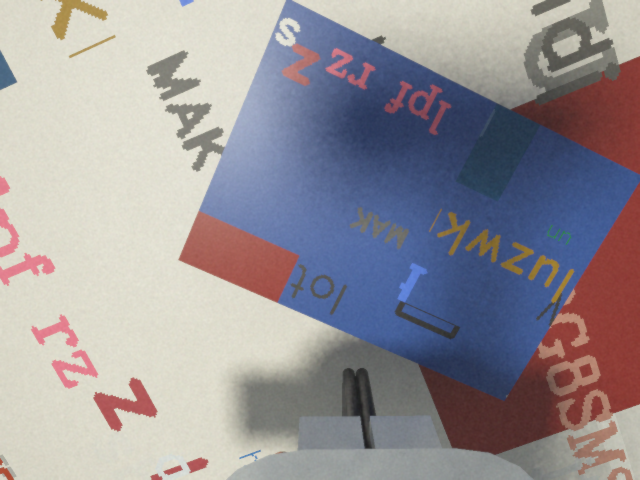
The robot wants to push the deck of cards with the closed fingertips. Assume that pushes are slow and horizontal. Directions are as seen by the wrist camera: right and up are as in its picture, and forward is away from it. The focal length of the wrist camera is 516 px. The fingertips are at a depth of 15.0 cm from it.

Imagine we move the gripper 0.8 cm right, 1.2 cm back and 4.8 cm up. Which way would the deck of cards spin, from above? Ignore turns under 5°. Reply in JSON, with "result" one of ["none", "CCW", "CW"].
{"result": "none"}

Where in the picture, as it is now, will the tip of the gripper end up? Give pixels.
[388, 238]

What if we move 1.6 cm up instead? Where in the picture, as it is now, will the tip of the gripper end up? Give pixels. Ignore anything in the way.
[354, 348]
